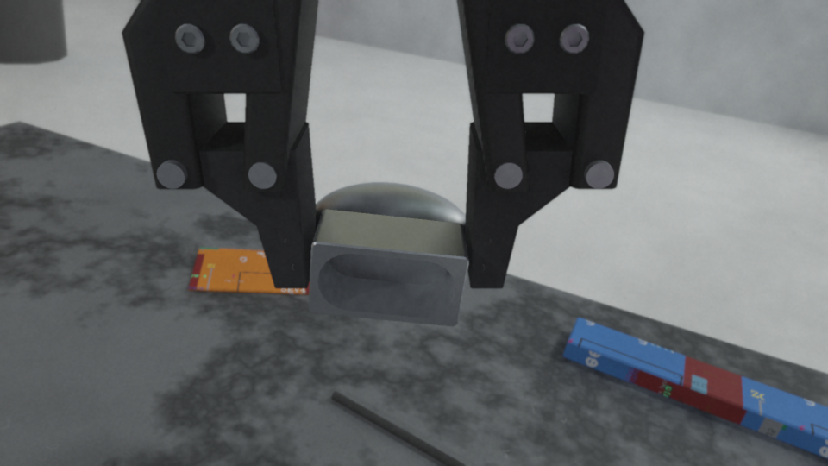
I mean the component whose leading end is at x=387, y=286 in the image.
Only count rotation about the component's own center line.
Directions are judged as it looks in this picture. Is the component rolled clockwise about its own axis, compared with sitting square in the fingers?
Yes

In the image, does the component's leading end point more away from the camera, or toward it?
Toward

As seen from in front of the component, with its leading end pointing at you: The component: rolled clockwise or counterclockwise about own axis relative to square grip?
Clockwise

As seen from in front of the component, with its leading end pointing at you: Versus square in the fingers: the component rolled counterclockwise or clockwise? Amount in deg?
7° clockwise
